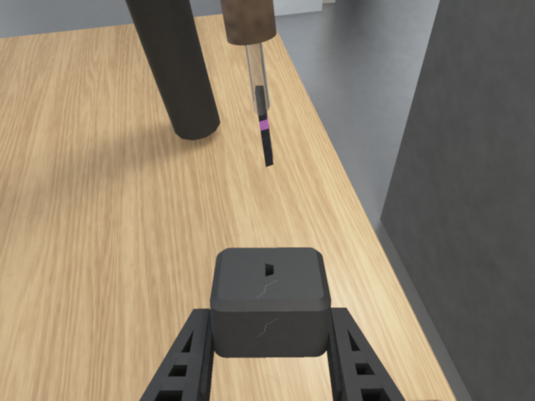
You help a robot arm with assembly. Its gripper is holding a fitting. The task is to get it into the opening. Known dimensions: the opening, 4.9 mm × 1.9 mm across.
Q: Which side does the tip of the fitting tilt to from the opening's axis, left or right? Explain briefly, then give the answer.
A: Tip at [269, 161]
20 mm back along its center line: [255, 62]
If it were straight, that would be at [269, 59]
The difference has a component of 14.2 px left
At about 5.67 px/mm, that's 14.2 / 5.67 = 2.5 mm
Its rear end leans asin(2.5 / 20) = 7° that way, so its tip points right
=> right
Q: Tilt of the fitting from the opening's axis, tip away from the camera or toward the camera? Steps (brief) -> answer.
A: If it were straight, the fitting would be seen about 65° from end-on
It's seen about 62° from end-on
Its rear end leans 65 - 62 = 3° toward the camera, so its tip points away from the camera
=> away
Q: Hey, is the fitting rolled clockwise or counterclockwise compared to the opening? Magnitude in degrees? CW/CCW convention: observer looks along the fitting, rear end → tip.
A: 1° clockwise
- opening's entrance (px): [269, 269]
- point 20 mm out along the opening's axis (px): [269, 194]
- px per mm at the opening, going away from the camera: 2.7
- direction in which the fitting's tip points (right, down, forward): [0.13, 0.82, 0.55]
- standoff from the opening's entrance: 27.4 mm
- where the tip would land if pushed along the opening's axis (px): [269, 269]
